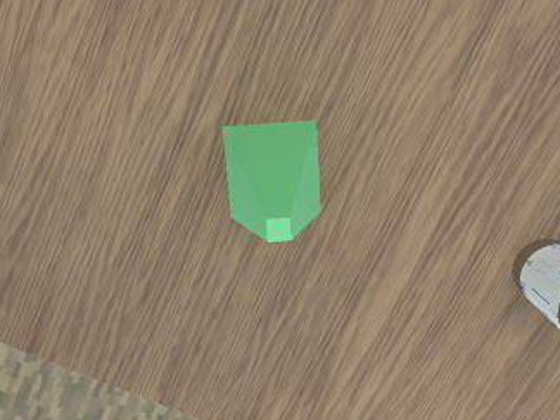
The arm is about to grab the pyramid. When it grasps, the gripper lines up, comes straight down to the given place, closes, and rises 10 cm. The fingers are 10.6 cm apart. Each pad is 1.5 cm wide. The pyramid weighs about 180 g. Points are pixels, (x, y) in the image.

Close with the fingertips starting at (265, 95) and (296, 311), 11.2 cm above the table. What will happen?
It's held firmly, and lifts cleanly.
